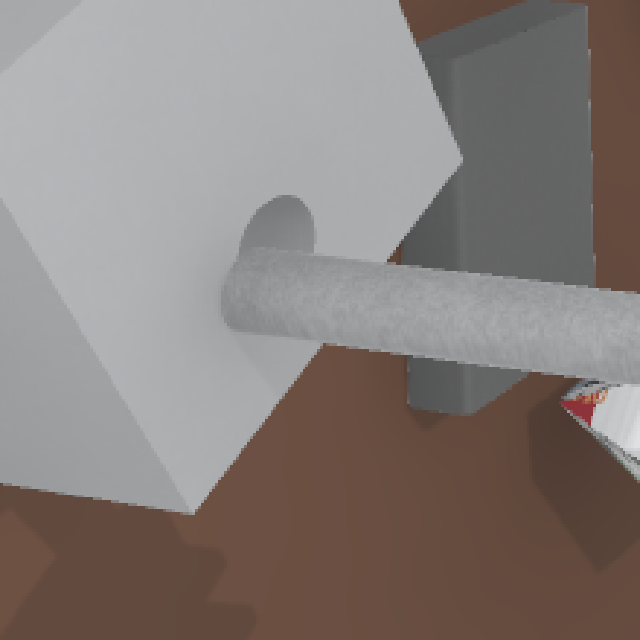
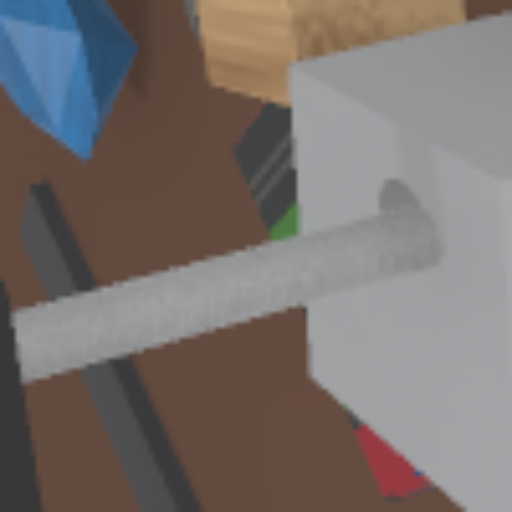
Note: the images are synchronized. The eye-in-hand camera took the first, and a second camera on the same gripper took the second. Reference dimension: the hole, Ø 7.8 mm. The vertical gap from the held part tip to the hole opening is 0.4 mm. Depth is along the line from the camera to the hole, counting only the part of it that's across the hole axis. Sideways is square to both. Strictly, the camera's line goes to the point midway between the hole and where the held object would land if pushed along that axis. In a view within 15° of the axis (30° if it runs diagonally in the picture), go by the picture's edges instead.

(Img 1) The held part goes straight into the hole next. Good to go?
Not yet. Shift the held part 3 mm up in the image and 2 mm farther from the camera. Then push it straight in.
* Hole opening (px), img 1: (277, 251)
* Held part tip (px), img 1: (251, 289)
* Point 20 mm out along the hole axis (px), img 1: (531, 282)
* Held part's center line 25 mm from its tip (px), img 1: (578, 331)
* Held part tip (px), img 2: (422, 235)
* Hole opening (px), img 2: (403, 220)
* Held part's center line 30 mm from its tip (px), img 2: (121, 318)
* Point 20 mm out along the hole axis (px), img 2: (210, 273)
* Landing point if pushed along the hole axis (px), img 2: (426, 234)
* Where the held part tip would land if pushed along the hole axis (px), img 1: (246, 289)
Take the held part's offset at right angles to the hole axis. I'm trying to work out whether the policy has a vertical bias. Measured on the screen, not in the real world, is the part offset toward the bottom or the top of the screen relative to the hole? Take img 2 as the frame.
Bottom
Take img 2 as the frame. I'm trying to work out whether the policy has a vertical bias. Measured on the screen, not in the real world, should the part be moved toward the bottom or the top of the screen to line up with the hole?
Top
